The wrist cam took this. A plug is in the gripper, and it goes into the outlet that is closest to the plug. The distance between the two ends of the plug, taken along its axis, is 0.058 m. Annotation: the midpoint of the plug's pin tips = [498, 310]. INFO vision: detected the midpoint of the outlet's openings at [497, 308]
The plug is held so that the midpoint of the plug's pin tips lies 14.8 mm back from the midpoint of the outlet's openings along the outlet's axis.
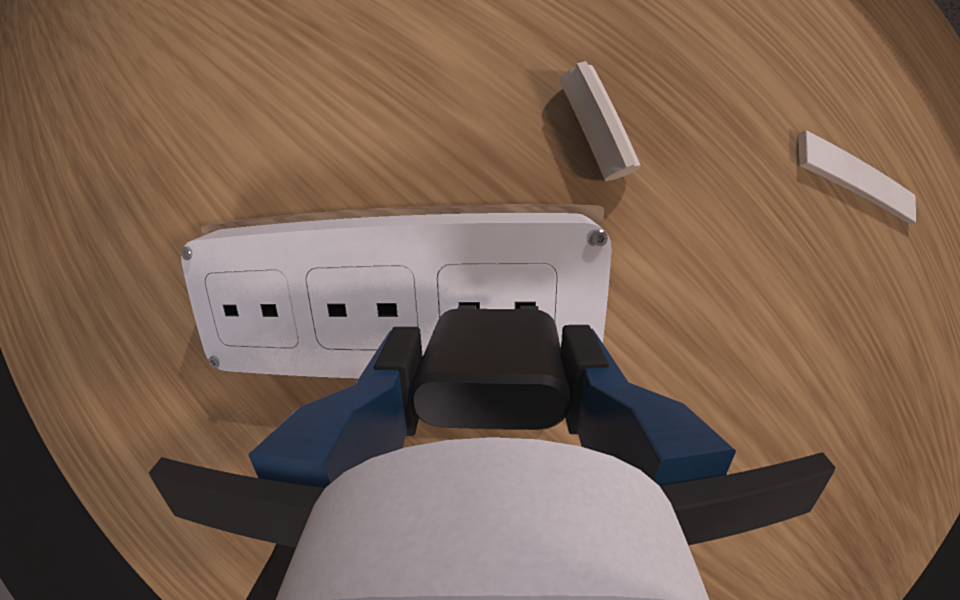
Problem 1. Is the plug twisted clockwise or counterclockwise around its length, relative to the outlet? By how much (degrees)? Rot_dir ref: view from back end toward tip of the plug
0°

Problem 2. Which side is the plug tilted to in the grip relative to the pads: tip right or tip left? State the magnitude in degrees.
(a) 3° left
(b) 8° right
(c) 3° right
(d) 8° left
c

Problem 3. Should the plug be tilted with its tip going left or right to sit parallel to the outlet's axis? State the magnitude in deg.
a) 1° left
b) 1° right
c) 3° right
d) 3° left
d

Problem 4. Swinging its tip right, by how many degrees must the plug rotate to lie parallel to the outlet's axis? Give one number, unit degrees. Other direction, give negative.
-3

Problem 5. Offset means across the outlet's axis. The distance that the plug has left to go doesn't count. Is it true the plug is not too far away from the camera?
Yes

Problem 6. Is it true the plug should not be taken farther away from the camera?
No
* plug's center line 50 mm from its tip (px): [490, 388]
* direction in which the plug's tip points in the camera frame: [0.08, -0.36, 0.93]
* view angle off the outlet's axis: 23°
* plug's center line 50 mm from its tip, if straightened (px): [502, 388]
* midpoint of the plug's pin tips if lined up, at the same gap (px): [498, 324]
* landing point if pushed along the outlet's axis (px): [497, 295]
